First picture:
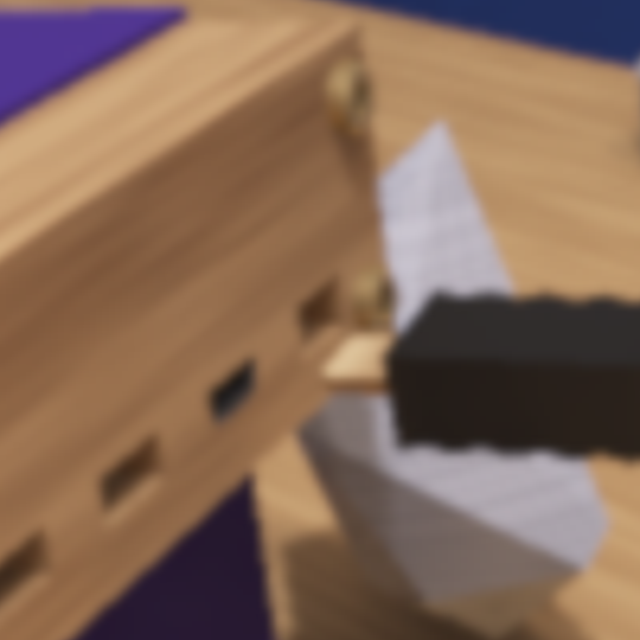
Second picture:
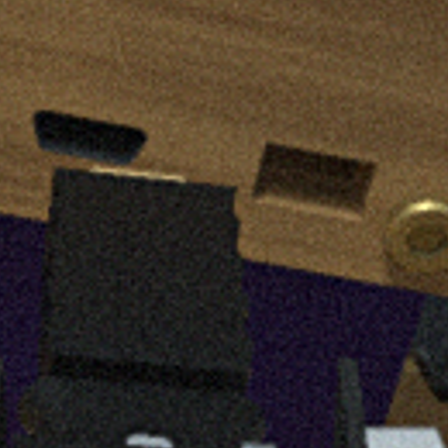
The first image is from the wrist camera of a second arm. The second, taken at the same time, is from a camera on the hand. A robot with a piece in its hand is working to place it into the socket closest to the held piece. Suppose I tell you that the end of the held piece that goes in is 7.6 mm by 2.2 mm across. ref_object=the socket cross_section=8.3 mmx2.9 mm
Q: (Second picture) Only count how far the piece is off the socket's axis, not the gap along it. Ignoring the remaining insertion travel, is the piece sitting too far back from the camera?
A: No.
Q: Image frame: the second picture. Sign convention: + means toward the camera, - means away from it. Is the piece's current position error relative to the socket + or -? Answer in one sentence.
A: The error is +.
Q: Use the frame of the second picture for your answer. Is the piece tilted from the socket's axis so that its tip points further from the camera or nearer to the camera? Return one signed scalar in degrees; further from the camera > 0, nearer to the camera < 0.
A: 0
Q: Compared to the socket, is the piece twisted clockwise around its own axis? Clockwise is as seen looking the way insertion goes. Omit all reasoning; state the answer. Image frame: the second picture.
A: no
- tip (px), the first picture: (338, 365)
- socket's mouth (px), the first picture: (233, 392)
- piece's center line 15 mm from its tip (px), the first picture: (508, 372)
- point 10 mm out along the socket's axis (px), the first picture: (341, 398)
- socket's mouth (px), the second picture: (88, 138)
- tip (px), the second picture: (136, 183)
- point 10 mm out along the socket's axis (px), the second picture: (82, 202)
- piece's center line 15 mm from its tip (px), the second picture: (139, 293)
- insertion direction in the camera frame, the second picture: [0.00, -0.55, 0.83]
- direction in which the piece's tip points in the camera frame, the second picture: [-0.03, -0.56, 0.83]
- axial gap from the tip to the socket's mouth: 8.2 mm
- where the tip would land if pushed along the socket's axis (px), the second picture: (138, 132)
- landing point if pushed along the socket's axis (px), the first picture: (250, 361)
